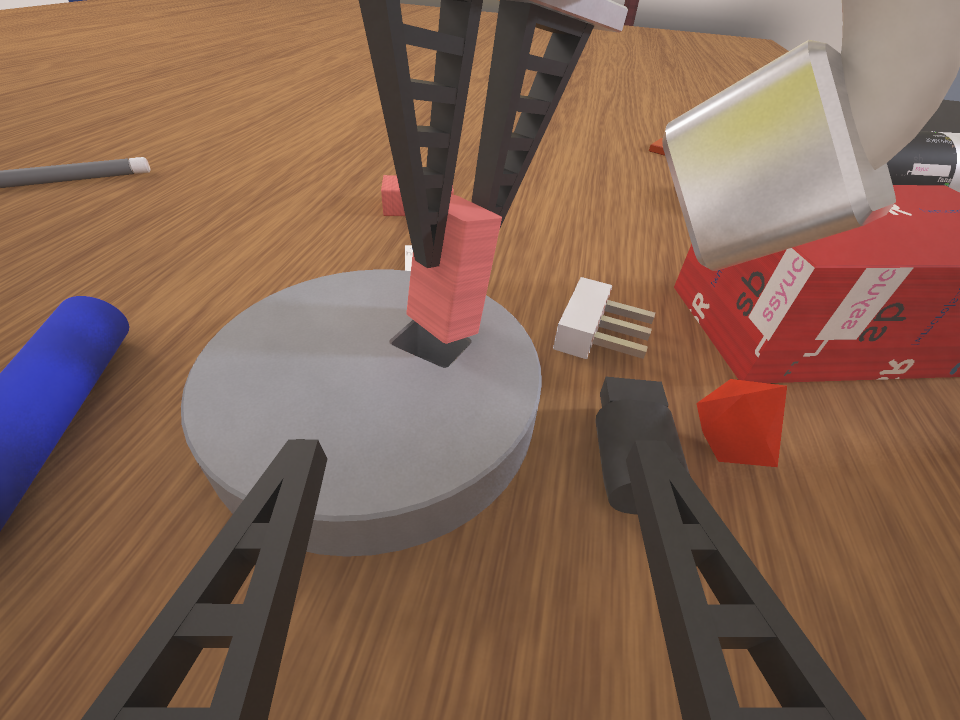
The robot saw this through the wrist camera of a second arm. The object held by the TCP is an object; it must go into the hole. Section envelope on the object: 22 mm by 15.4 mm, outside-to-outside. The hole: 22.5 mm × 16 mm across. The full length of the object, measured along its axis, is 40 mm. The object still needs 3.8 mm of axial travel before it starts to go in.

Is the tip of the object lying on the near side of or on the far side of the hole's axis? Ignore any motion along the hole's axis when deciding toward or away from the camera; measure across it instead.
Far side

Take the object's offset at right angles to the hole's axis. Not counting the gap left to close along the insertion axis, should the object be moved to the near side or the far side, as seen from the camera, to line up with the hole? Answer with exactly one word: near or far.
near

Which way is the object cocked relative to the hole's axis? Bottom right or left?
Left

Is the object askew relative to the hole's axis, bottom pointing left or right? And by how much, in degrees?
Left, 8 deg

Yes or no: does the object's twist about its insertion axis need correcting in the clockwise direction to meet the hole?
No

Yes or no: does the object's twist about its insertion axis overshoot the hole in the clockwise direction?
Yes

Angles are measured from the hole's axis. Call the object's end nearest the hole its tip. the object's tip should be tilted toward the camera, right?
no

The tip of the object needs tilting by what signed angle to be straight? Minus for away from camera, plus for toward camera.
-9°
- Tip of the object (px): [442, 323]
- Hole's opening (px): [430, 341]
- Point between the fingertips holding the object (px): [452, 259]
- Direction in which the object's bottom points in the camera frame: [-0.18, 0.82, 0.54]
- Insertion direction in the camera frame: [-0.05, 0.73, 0.68]
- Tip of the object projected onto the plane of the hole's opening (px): [442, 331]
